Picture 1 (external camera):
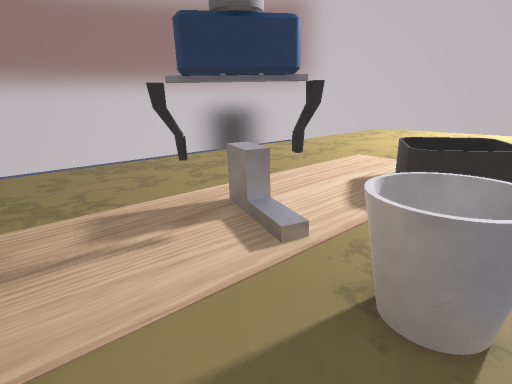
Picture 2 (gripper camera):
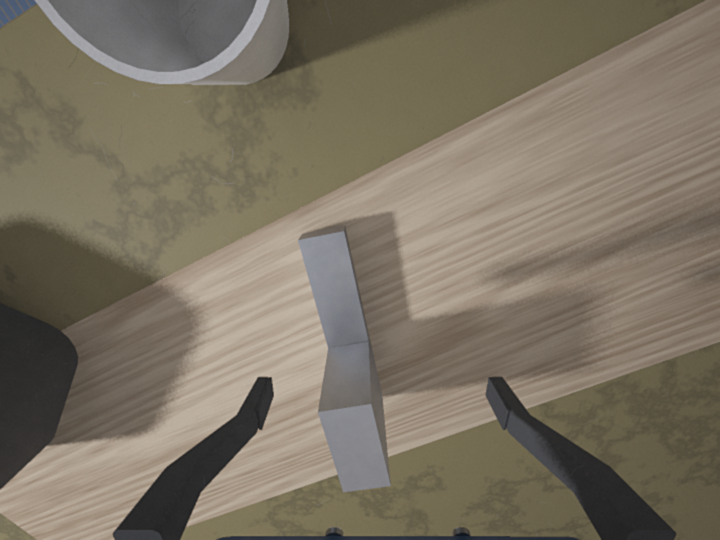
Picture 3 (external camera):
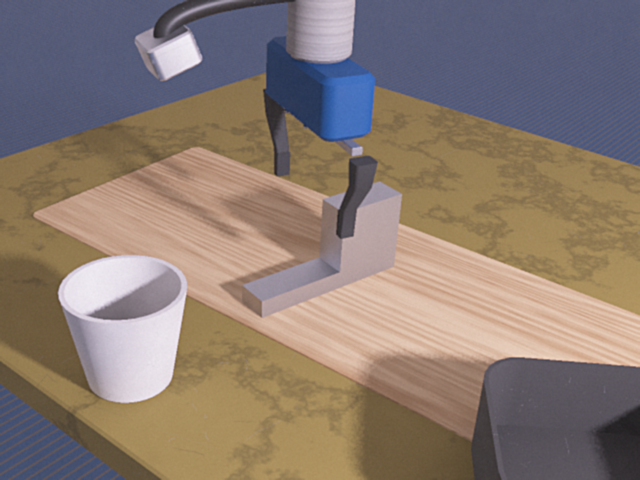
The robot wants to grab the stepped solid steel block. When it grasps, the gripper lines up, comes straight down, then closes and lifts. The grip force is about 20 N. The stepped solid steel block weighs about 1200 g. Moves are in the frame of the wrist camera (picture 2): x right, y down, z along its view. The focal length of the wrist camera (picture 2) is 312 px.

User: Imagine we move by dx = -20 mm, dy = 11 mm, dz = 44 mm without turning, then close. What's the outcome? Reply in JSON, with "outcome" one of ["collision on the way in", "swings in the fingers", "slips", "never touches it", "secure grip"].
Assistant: {"outcome": "secure grip"}

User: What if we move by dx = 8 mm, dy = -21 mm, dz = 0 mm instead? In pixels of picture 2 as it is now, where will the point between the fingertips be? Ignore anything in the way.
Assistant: (394, 344)

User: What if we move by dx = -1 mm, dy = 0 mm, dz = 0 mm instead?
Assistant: (377, 386)

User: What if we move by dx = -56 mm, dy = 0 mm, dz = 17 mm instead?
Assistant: (278, 374)

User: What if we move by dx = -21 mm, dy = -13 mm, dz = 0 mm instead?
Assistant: (339, 360)

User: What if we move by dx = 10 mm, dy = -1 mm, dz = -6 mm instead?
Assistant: (401, 387)

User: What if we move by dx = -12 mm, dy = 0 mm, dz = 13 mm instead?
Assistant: (356, 377)

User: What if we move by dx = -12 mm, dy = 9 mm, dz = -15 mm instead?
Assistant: (355, 416)

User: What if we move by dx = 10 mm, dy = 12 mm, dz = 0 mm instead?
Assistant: (399, 409)
